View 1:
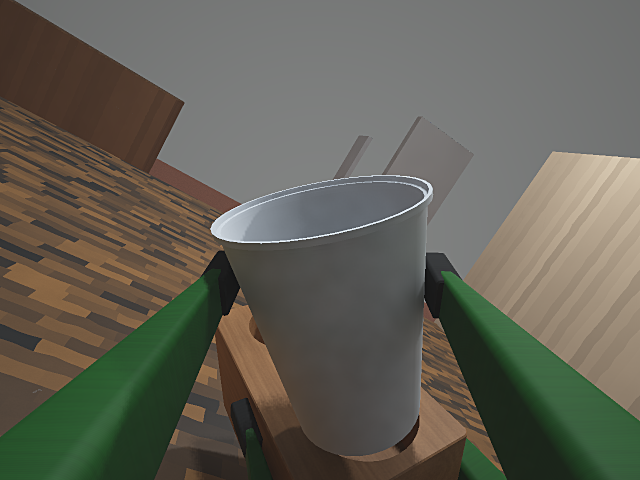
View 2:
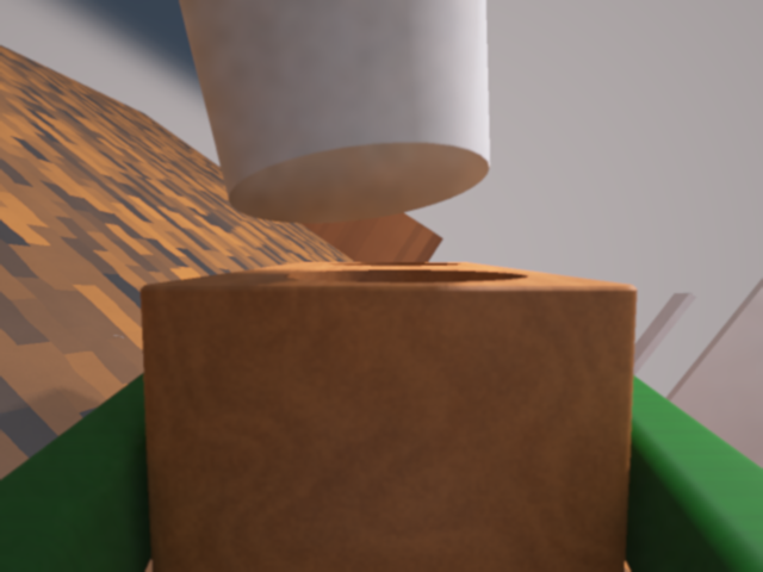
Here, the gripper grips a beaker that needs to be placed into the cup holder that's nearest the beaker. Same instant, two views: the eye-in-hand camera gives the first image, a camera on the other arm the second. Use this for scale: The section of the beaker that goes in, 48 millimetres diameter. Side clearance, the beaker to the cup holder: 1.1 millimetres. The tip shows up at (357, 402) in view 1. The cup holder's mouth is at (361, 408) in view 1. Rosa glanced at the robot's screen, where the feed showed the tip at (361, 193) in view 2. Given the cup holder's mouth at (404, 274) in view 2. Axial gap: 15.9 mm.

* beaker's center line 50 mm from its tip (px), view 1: (336, 291)
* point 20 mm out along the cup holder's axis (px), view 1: (363, 373)
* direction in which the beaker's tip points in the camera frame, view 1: [0.18, 0.93, 0.32]
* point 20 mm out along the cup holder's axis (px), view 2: (404, 178)
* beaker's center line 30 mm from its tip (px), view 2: (340, 42)
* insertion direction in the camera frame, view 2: [0.00, 1.00, 0.08]
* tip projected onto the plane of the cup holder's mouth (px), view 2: (361, 276)
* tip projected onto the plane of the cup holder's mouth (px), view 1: (356, 431)

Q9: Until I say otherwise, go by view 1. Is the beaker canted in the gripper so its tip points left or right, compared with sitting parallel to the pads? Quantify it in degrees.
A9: right, 11°

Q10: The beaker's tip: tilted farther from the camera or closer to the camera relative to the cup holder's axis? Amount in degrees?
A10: closer, 2°

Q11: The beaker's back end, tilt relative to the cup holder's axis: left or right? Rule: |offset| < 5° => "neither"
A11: left

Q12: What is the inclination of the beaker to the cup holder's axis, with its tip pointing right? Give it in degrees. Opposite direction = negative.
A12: 11

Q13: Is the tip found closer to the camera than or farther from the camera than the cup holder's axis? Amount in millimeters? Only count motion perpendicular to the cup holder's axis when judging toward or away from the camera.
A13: closer, 12.2 mm

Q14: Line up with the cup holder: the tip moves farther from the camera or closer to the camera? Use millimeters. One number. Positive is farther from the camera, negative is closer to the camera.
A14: 12.2

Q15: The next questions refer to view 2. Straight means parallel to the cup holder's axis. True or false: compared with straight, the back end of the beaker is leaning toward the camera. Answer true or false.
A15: false

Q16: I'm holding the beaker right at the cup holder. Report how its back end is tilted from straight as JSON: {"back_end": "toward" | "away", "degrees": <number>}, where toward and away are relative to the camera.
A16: {"back_end": "away", "degrees": 8}

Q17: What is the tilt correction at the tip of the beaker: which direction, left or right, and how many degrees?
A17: Left, 8°

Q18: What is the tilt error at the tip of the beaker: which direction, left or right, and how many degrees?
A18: Right, 8°
